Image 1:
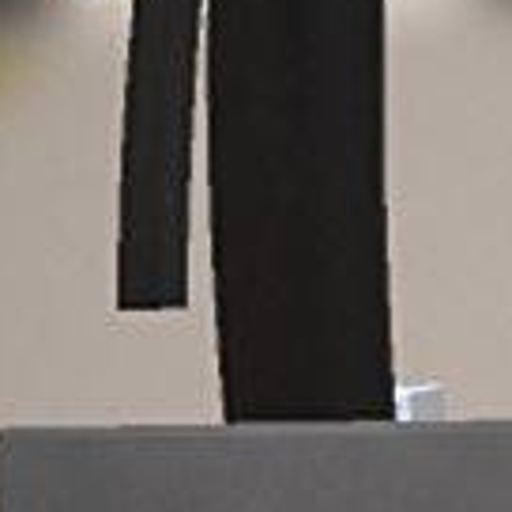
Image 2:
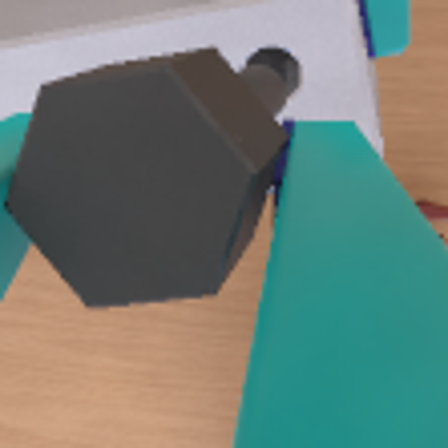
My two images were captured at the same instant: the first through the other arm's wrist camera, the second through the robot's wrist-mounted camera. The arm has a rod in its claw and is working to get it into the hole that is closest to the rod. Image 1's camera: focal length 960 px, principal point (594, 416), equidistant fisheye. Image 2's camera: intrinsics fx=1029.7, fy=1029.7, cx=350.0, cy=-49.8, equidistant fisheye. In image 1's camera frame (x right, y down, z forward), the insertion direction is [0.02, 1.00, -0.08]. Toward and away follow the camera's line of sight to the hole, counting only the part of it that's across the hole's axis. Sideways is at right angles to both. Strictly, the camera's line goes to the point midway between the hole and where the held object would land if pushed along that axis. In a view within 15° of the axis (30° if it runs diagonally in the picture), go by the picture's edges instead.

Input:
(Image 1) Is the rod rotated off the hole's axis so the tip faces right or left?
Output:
Right
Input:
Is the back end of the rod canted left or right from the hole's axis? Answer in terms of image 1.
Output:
Left
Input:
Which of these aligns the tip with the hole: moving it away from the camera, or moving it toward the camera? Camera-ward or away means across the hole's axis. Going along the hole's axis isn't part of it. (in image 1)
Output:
Away
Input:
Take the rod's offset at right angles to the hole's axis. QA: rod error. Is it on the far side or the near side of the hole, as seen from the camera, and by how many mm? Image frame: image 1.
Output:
Near side, 1.8 mm
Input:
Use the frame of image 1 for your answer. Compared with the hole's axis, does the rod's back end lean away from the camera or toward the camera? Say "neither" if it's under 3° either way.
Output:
Toward
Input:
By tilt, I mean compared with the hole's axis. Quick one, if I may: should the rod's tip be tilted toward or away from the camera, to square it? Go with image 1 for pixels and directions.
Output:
Toward
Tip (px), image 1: (152, 309)
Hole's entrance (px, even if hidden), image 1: (149, 433)
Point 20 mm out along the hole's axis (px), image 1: (156, 266)
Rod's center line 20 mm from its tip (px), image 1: (157, 140)
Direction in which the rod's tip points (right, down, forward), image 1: [-0.03, 0.99, 0.12]
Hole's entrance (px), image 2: (272, 75)
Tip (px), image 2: (258, 93)
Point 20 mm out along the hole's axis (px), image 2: (262, 115)
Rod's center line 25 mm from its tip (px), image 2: (225, 117)
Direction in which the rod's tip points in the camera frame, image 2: [0.08, 0.02, 1.00]
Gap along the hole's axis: 14.4 mm
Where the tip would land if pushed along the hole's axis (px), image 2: (265, 66)
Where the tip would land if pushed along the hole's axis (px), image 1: (148, 432)
